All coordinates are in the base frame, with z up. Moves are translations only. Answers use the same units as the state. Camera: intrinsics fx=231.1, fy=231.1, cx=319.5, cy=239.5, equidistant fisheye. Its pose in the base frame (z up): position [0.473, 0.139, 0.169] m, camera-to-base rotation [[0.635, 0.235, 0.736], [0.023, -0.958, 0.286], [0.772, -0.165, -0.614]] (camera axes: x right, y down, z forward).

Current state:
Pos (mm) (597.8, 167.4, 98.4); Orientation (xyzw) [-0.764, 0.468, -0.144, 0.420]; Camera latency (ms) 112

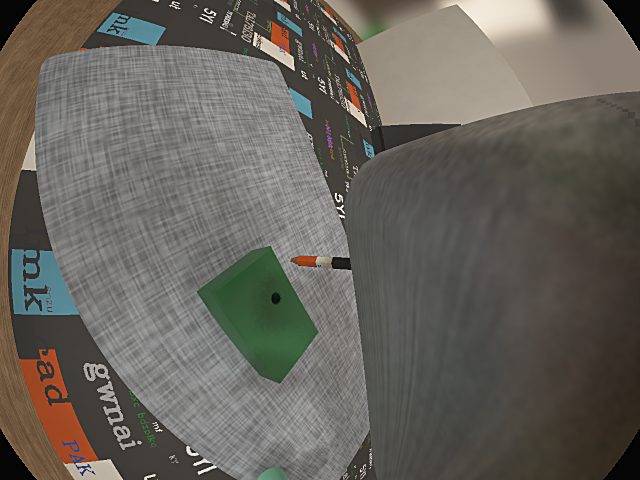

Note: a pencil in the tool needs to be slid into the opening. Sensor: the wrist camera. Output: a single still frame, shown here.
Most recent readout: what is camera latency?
112 ms
